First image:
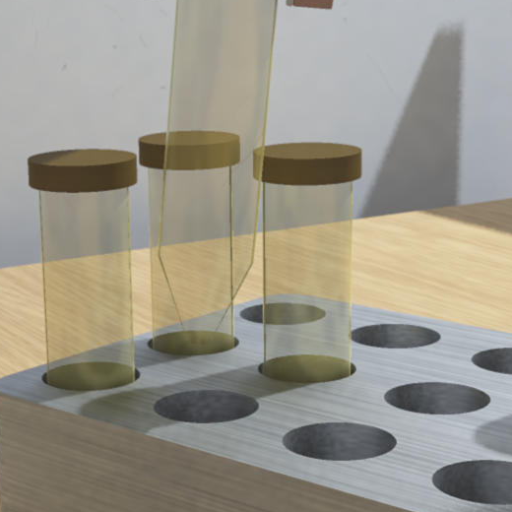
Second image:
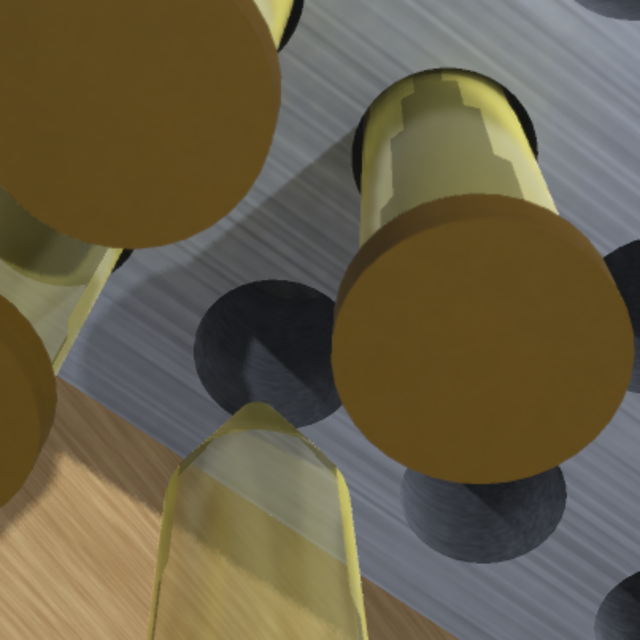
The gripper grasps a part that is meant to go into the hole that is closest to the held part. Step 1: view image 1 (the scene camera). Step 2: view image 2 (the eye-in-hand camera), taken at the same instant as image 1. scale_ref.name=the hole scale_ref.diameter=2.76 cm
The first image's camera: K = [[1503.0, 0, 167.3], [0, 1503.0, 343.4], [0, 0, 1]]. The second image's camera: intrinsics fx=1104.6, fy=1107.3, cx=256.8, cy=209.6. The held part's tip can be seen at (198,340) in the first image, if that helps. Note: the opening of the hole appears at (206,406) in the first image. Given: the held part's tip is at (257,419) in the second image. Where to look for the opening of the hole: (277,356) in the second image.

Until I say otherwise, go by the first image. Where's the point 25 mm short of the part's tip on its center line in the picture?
(206,246)
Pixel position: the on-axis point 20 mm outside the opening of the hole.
(204,332)
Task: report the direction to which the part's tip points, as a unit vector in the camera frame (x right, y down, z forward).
[-0.07, 0.96, 0.28]
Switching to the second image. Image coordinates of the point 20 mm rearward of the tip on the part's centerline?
(257,501)
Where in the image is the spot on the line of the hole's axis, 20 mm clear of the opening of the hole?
(266,422)
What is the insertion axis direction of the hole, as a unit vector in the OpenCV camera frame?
[0.10, -0.36, 0.93]
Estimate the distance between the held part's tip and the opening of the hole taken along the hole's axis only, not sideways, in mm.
17.9 mm
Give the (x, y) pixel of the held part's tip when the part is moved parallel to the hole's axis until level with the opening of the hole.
(267,360)
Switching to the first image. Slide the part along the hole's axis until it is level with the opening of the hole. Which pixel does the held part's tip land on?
(200,406)
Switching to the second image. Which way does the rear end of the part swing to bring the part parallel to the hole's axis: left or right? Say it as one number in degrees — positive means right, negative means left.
-5.5
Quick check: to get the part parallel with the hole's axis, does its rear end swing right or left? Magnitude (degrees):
left, 5.5°
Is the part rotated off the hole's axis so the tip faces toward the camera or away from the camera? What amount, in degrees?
away, 1.0°
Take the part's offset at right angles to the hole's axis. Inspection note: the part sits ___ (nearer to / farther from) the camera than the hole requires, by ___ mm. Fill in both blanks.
Farther from, 1.0 mm
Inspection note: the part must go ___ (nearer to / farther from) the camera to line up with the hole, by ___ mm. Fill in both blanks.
Nearer to, 1.0 mm
